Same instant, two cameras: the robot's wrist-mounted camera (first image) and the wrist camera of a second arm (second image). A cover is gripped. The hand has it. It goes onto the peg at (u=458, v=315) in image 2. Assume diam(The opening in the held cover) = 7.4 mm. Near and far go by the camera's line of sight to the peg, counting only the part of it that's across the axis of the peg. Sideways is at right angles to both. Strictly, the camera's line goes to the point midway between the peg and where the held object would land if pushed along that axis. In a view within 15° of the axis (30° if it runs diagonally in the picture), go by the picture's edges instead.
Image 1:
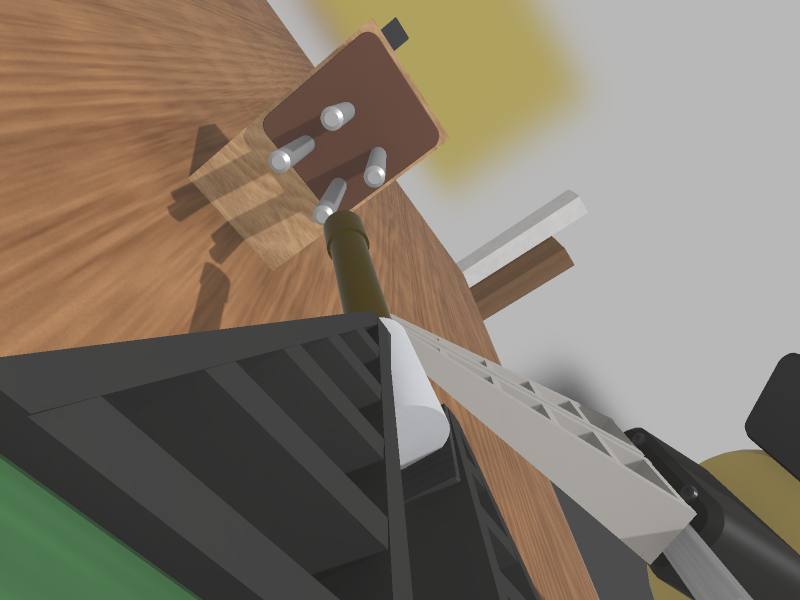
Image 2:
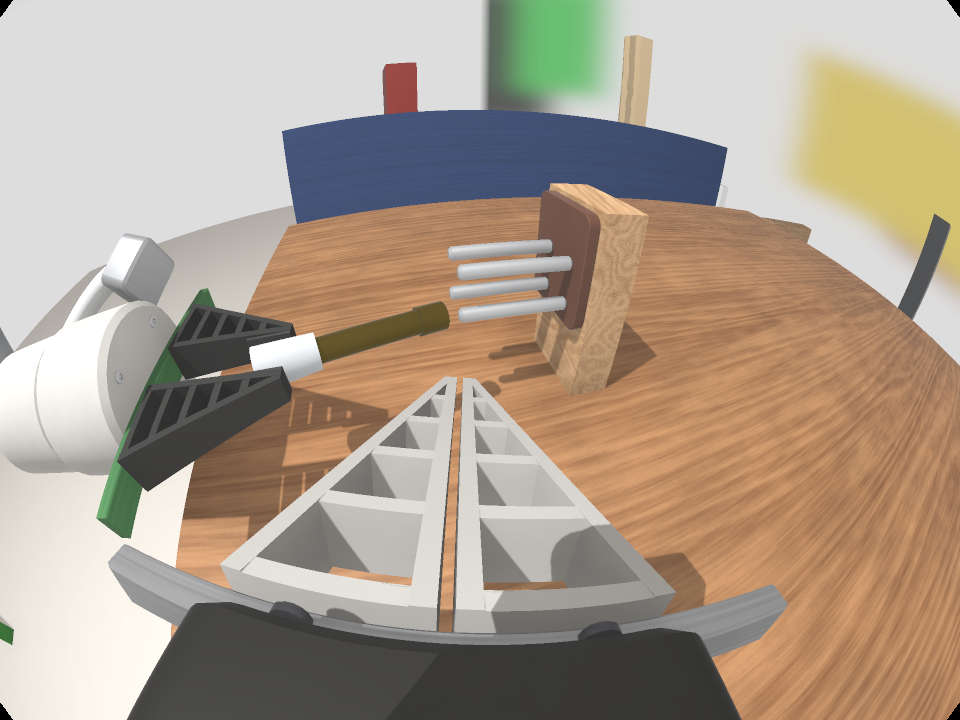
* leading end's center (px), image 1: (343, 228)
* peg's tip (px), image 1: (322, 216)
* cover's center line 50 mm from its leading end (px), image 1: (371, 331)
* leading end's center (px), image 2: (443, 315)
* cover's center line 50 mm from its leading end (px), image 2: (328, 347)
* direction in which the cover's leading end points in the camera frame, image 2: [0.85, -0.29, 0.44]
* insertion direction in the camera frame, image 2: [0.97, -0.16, 0.21]
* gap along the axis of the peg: 8 mm
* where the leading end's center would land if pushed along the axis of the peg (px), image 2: (461, 312)
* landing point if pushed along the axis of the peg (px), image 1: (345, 221)
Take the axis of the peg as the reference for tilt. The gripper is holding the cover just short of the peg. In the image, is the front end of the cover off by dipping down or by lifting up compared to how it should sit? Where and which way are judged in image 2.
up
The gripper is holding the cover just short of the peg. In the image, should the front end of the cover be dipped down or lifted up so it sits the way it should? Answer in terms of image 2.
down
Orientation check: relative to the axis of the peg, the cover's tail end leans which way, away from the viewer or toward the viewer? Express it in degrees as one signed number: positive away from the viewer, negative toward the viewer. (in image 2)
-15
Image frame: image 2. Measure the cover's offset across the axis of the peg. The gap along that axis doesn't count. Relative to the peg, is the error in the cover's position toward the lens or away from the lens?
Toward the lens
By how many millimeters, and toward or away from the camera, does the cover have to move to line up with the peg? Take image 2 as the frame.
8 mm away from the camera.
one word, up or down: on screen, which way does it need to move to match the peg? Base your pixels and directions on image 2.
down
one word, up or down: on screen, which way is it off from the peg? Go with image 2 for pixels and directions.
up
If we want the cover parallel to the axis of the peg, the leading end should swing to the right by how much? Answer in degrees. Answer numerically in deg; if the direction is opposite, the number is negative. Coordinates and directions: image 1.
16
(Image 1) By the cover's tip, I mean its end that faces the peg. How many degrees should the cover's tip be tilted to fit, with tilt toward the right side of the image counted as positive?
16°
